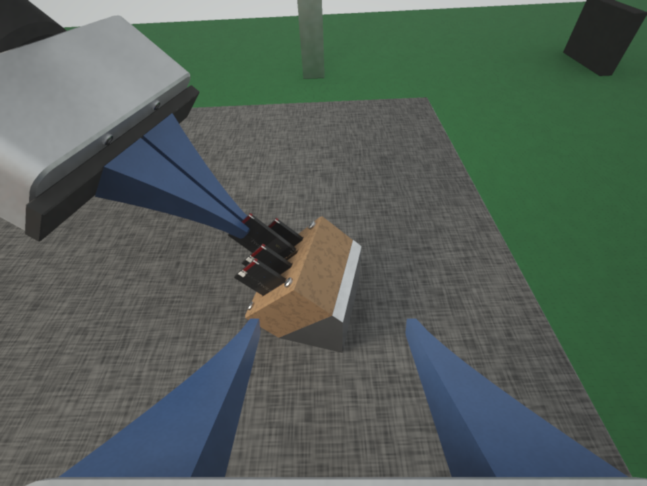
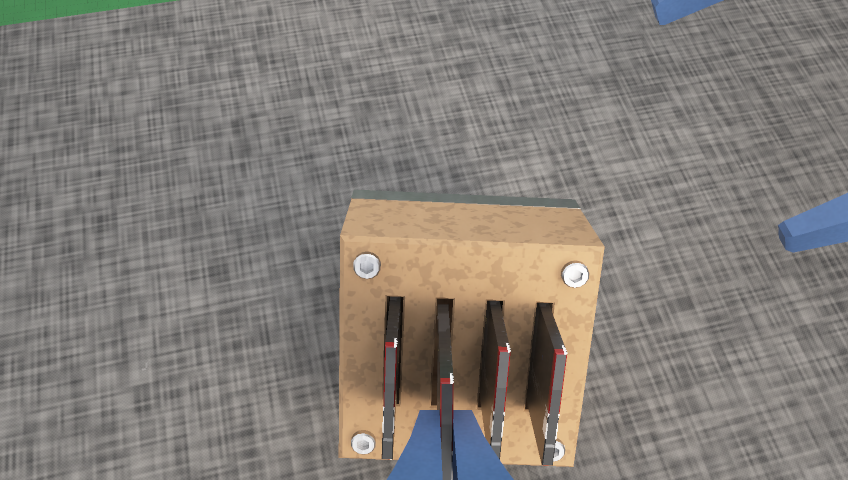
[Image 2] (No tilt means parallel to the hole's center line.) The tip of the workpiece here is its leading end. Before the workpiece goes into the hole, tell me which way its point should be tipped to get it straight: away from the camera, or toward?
Toward
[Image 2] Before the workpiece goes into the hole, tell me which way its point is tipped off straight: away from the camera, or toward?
Away
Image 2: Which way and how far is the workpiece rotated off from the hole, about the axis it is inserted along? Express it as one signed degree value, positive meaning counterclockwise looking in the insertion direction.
+3°
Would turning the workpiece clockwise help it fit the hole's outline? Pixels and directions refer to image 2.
Yes.
